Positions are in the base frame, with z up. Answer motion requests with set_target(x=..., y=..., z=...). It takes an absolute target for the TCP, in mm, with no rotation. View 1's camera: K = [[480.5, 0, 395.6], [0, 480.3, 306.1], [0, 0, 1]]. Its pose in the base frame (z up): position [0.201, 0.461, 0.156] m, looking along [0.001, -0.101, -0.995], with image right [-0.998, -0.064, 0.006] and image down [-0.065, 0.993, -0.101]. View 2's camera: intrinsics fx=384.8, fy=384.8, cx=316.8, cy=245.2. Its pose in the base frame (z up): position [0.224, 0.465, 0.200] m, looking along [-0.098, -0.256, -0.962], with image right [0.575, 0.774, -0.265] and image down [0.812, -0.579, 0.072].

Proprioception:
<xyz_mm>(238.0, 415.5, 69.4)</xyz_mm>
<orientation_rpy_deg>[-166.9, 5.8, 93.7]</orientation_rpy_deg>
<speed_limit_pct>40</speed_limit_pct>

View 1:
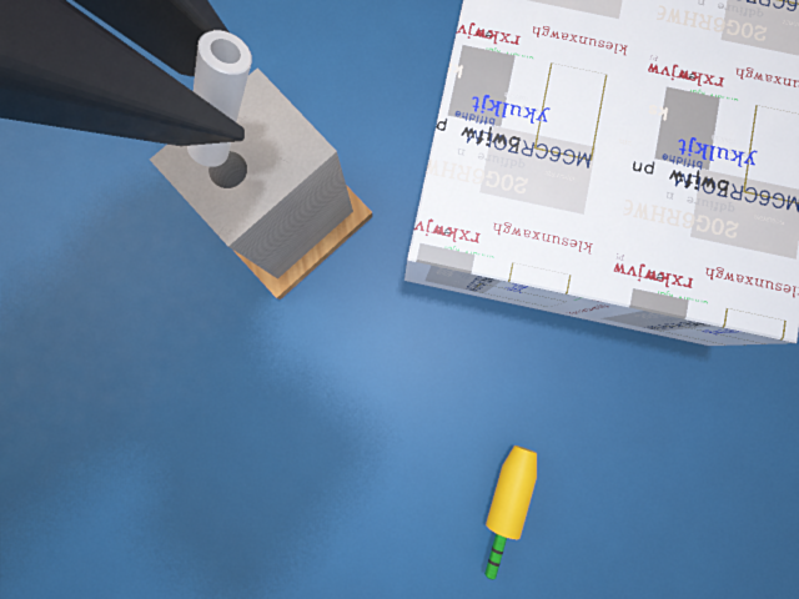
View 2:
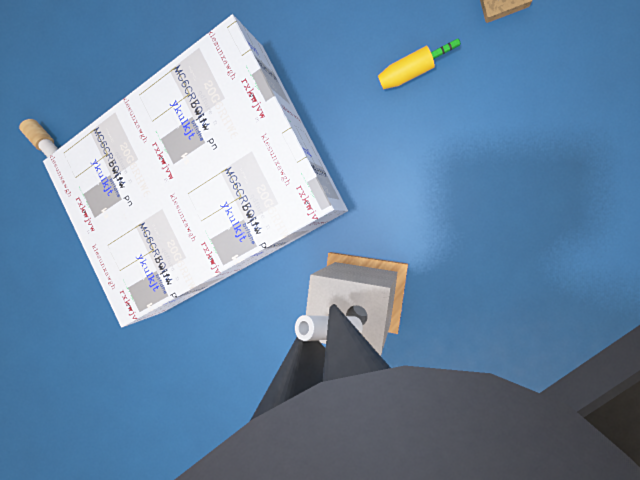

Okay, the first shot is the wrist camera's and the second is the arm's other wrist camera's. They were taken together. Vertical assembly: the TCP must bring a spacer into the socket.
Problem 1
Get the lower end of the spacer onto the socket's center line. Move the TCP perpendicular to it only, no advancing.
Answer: set_target(x=235.9, y=417.2, z=69.4)
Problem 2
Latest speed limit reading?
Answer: 40%
